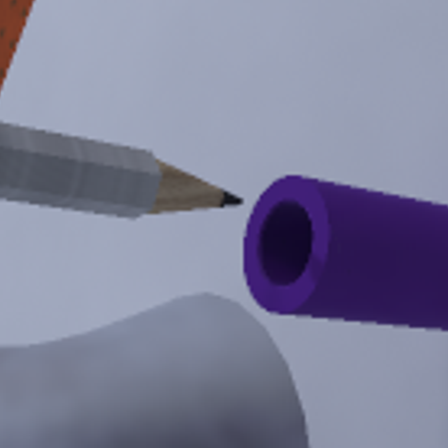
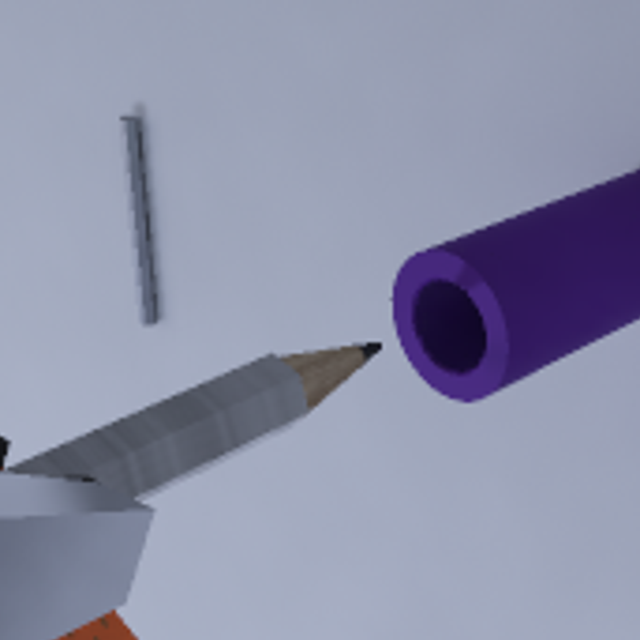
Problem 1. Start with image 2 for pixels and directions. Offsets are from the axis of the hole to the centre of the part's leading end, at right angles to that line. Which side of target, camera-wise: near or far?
Far.
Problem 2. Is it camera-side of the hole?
No.
